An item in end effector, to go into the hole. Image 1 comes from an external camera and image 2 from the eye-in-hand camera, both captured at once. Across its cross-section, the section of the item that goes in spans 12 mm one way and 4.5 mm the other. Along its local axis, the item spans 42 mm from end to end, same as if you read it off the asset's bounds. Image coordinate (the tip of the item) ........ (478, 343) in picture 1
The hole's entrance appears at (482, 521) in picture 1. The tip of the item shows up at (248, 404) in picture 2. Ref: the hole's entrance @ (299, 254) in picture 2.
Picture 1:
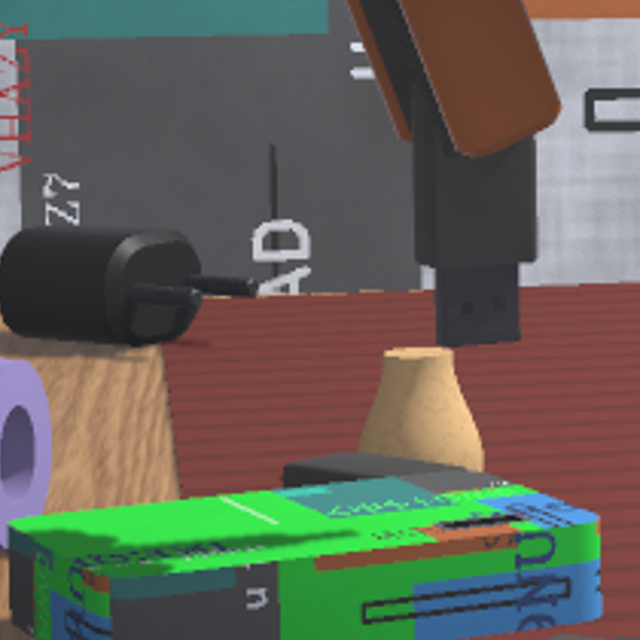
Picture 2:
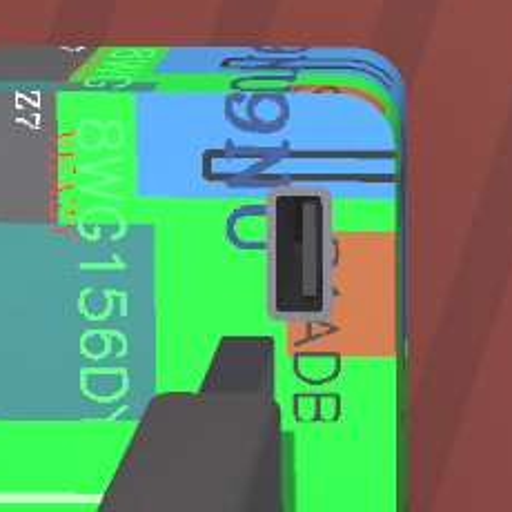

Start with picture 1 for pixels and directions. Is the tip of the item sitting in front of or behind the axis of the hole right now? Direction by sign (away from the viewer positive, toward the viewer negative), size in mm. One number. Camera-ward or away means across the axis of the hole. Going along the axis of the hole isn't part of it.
0.0
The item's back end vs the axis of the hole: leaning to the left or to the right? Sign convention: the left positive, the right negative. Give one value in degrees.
0
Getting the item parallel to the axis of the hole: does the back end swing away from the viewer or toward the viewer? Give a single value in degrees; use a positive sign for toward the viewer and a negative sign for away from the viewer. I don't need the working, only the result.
1
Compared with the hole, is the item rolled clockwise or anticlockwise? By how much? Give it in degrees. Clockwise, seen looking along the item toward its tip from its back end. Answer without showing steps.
0°
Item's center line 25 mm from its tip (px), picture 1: (474, 176)
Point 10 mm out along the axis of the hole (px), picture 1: (480, 456)
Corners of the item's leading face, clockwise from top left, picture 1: (435, 344), (509, 338), (521, 341), (447, 348)
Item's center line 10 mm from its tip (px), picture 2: (222, 479)
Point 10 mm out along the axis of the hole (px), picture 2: (283, 302)
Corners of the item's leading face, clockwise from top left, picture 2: (220, 334), (275, 334), (275, 474), (222, 474)
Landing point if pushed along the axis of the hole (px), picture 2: (299, 254)
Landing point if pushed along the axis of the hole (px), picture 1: (482, 521)
